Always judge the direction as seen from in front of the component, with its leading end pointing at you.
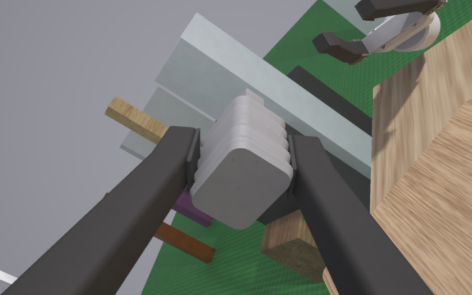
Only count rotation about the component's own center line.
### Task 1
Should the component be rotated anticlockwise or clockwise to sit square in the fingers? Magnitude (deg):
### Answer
32 deg clockwise

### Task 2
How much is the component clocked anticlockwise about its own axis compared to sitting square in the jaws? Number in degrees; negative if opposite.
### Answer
32
